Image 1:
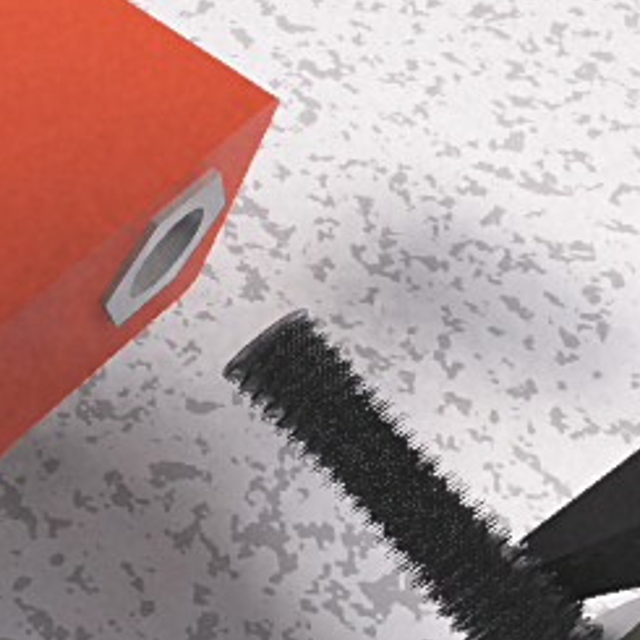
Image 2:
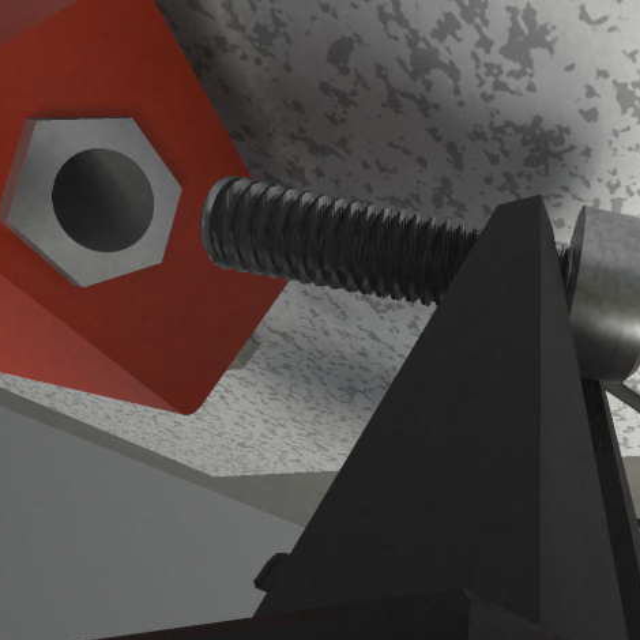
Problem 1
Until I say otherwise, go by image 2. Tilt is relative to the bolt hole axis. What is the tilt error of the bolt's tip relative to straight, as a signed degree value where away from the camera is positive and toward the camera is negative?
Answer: -10.8°

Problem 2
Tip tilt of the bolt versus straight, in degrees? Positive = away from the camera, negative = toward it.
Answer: -10.8°

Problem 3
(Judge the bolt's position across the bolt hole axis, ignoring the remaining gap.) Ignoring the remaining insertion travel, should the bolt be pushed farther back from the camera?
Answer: No.

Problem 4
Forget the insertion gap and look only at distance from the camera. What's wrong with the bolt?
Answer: Too far from the camera.

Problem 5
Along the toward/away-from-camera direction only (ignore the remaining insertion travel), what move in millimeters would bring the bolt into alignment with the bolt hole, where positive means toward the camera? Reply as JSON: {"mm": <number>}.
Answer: {"mm": 2.0}

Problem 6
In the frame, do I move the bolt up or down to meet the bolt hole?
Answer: down
